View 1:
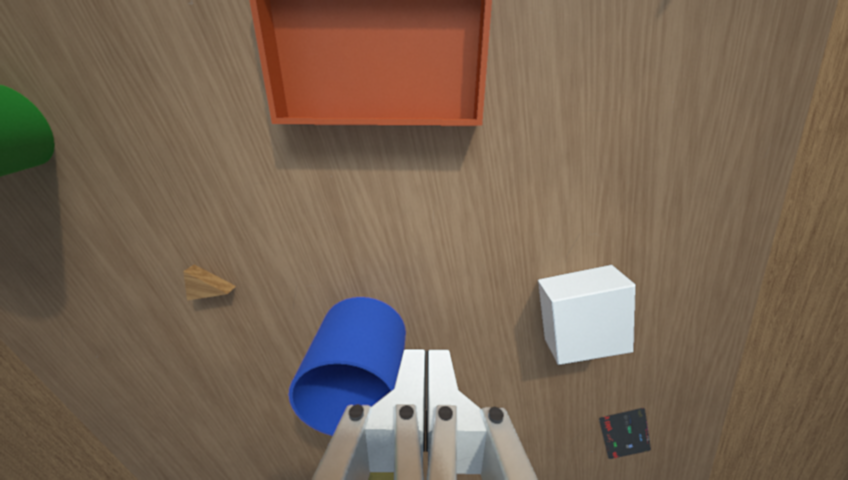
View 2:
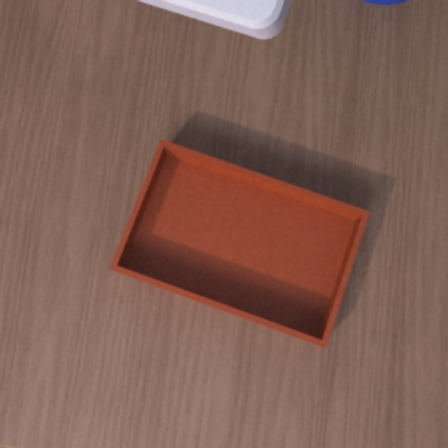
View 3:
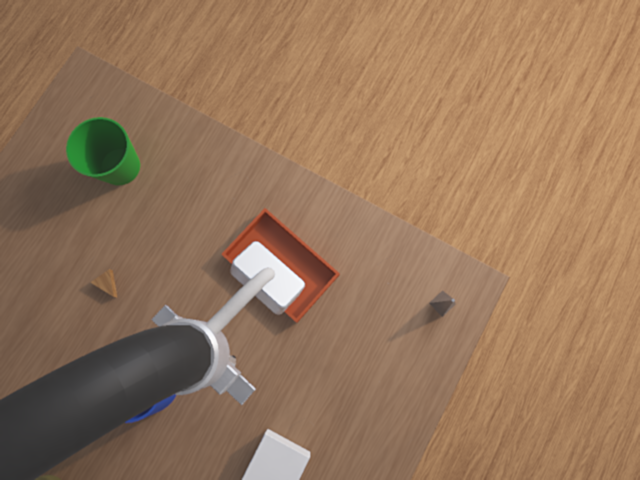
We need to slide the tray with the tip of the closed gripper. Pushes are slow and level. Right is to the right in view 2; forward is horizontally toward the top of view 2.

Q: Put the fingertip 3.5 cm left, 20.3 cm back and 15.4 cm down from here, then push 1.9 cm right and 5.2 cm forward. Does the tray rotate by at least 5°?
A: No.
